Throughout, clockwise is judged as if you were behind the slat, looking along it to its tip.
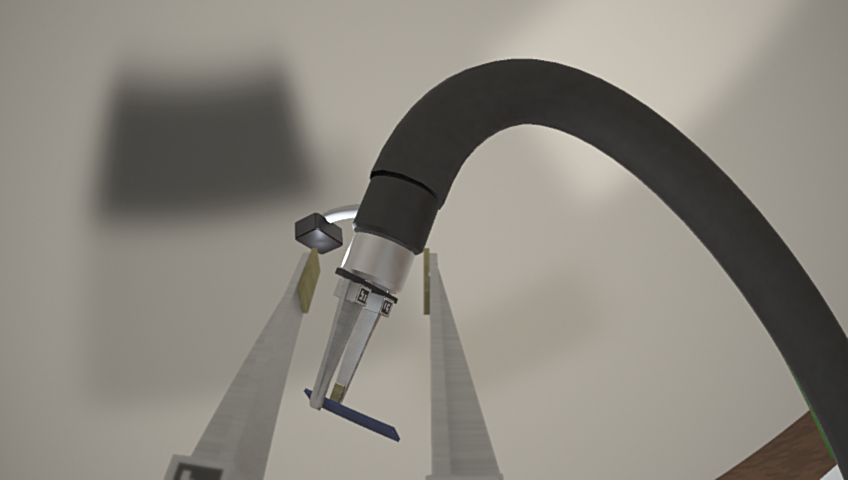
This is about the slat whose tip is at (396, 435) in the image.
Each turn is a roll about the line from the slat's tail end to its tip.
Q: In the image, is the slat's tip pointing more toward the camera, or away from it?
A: Toward
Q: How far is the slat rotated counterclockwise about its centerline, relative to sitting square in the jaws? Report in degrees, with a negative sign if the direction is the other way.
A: 29
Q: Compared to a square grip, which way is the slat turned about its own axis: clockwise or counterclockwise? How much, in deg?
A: Counterclockwise, 29°
